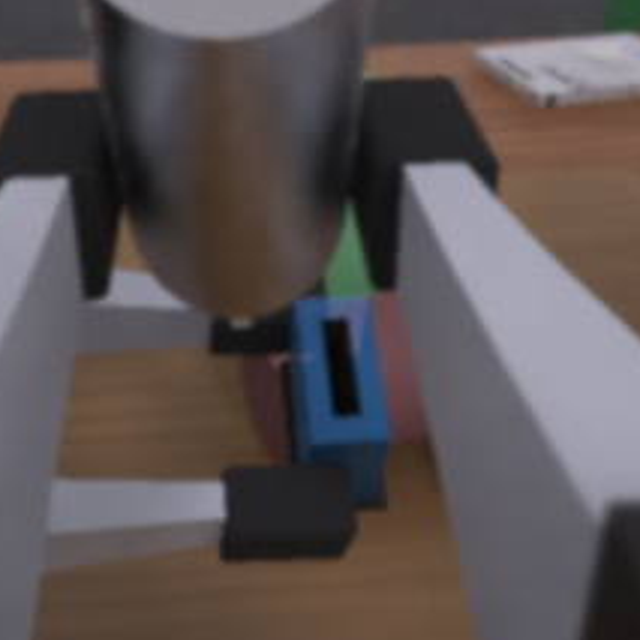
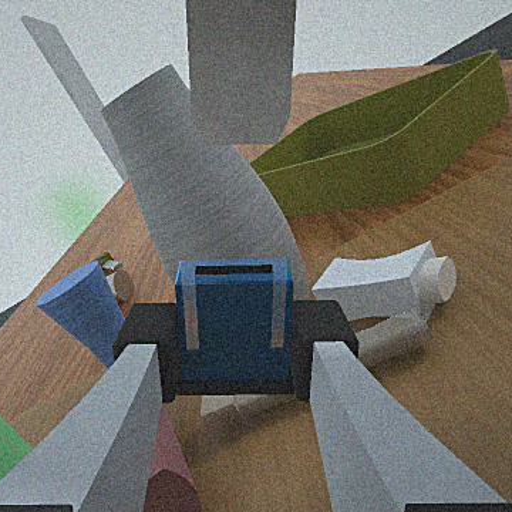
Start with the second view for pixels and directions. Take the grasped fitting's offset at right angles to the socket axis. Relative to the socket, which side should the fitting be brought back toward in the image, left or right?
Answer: Left
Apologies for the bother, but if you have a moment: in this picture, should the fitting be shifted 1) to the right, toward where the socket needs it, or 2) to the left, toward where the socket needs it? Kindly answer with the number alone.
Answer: 2
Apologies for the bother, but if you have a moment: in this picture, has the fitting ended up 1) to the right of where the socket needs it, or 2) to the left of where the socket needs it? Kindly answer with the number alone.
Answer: 1
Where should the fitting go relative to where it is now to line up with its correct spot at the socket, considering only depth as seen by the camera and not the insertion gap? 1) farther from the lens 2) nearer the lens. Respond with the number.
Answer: 1
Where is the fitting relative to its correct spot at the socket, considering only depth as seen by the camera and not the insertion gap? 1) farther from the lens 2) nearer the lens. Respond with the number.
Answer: 2
